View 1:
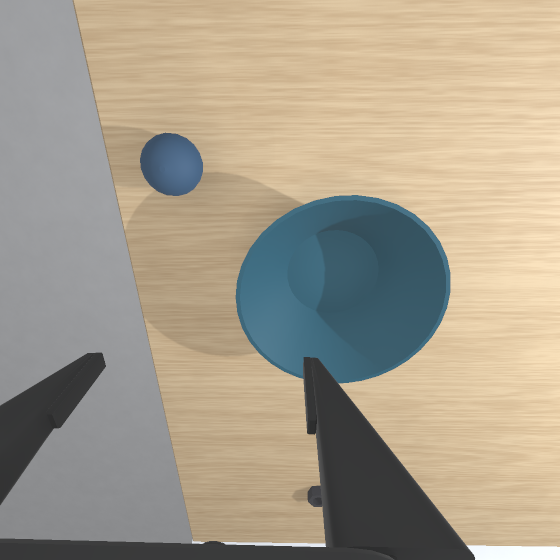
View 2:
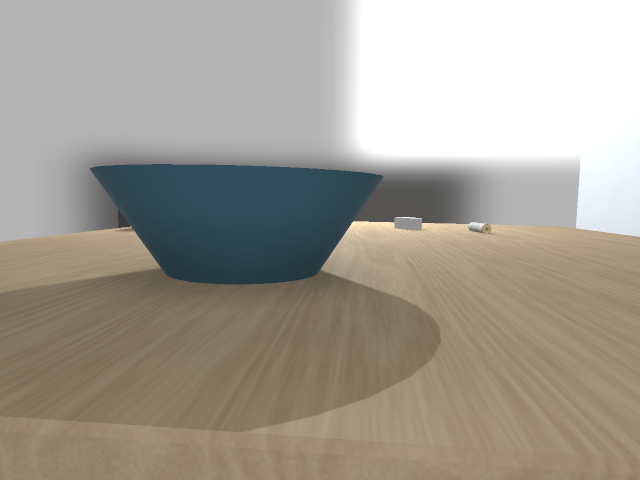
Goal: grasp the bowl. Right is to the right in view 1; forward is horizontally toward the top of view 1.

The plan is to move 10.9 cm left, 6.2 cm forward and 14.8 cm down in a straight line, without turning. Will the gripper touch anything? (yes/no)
no
